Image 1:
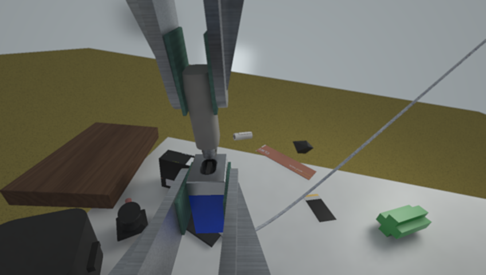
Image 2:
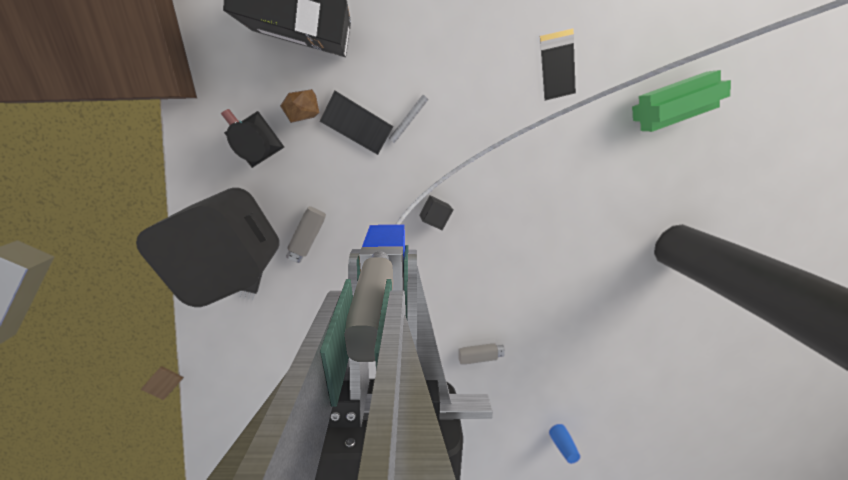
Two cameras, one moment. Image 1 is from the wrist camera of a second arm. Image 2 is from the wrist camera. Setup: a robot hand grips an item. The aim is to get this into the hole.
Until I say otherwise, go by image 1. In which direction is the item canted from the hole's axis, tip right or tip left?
right
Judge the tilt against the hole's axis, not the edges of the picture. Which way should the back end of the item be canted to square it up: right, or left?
It should be canted right.
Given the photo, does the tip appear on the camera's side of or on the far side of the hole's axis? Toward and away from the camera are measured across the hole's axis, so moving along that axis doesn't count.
far side
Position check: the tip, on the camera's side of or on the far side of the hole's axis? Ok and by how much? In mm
far side, 9.0 mm
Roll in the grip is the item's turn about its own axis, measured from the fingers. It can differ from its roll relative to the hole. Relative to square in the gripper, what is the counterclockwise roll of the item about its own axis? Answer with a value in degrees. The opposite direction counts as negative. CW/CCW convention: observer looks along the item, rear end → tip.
0
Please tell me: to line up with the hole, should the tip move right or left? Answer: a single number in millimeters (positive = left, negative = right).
+1.8
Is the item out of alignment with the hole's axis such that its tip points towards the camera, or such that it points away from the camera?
away
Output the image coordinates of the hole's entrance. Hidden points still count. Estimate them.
[208, 166]
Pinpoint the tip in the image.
[210, 151]
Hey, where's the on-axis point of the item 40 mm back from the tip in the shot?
[199, 86]
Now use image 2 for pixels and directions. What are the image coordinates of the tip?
[380, 264]
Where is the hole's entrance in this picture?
[381, 279]
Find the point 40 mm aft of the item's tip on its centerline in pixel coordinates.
[367, 327]
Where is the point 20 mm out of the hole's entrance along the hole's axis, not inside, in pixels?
[377, 302]
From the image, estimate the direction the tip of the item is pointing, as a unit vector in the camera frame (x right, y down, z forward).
[0.00, -0.46, 0.89]
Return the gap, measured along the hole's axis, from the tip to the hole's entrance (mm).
3.4 mm
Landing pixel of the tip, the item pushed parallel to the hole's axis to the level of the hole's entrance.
[381, 260]
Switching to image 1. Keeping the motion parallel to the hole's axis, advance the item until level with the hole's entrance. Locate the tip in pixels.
[210, 156]
